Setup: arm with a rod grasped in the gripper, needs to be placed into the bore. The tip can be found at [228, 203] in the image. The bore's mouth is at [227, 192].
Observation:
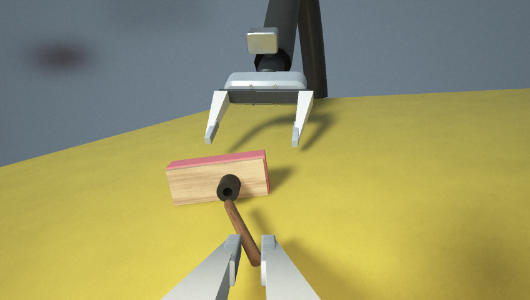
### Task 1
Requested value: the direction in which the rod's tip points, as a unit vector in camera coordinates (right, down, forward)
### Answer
[-0.34, -0.29, 0.89]
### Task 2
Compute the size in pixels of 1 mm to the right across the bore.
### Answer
1.3
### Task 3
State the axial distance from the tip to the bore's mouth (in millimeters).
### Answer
27.3 mm
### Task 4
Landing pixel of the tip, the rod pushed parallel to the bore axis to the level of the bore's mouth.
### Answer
[233, 187]
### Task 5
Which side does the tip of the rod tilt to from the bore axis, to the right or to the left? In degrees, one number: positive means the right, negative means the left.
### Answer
-20
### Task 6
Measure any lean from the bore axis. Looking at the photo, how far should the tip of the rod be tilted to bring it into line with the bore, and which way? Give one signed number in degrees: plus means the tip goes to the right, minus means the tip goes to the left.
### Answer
20°
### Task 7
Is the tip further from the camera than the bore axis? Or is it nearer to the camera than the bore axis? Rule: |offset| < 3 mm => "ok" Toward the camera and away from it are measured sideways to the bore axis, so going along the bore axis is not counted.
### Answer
nearer
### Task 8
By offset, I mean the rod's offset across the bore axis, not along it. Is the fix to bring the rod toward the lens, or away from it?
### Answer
Away from the lens, 5.2 mm.
